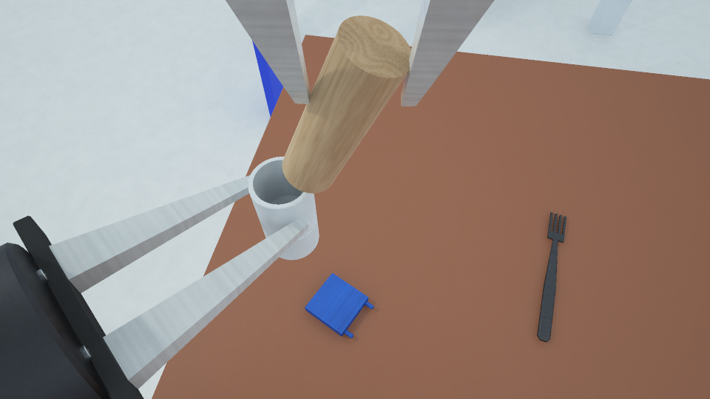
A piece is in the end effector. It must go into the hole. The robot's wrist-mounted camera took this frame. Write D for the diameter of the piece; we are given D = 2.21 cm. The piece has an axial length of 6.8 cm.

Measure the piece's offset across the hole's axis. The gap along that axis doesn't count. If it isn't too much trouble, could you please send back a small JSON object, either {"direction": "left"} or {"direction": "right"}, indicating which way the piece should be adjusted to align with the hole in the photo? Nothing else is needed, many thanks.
{"direction": "left"}
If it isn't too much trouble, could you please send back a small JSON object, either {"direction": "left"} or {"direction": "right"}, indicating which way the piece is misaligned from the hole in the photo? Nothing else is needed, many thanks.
{"direction": "right"}
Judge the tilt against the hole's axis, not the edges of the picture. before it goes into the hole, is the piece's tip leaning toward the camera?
no
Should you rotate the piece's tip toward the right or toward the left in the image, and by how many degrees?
Toward the right, 19°
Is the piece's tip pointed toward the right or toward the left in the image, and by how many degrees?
Toward the left, 19°
